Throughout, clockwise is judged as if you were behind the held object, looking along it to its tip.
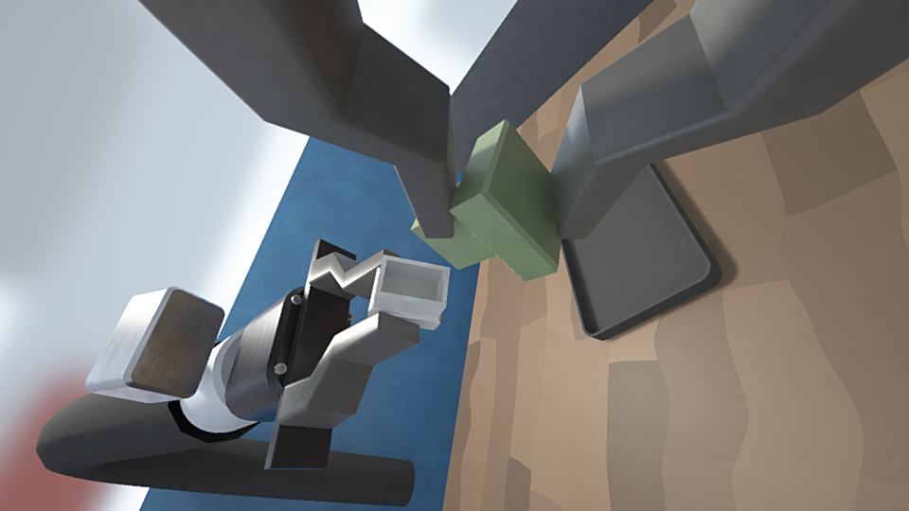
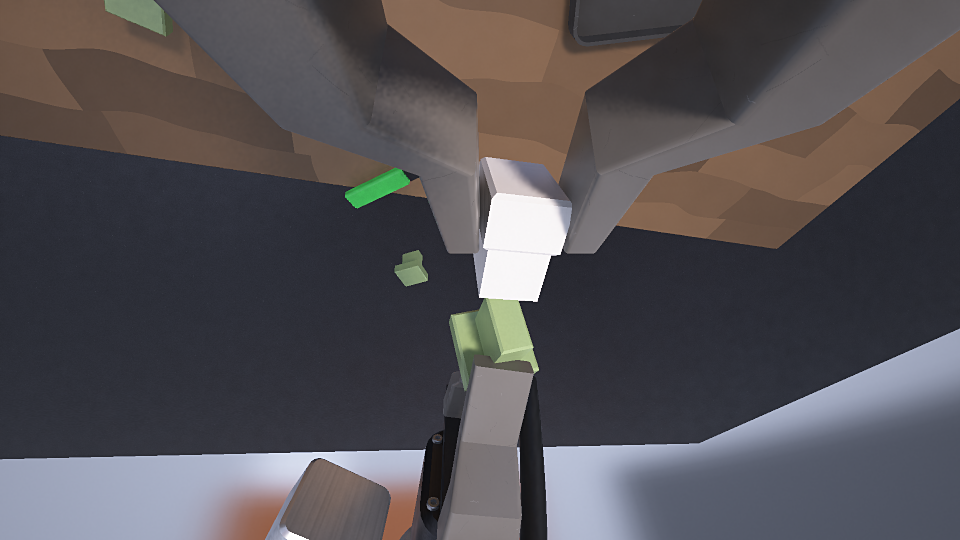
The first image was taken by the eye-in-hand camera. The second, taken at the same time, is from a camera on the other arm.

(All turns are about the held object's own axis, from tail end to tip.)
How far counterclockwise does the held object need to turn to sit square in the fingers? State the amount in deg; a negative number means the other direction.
+19

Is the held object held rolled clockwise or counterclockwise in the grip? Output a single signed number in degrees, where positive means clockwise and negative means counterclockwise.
+19
